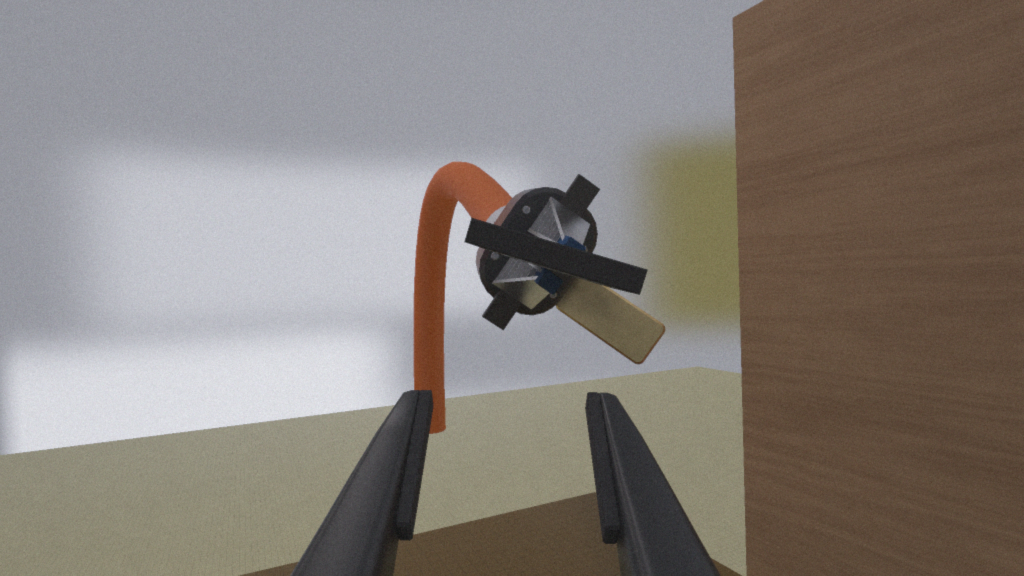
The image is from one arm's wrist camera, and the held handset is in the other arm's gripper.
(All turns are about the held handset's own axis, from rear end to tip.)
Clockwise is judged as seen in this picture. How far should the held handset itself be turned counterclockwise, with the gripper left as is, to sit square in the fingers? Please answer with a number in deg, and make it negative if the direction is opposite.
-17
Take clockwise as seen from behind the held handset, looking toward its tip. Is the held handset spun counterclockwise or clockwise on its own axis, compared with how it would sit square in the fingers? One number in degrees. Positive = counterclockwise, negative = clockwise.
-17
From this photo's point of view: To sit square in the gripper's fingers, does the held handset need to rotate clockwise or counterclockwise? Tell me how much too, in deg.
Clockwise, 17 degrees
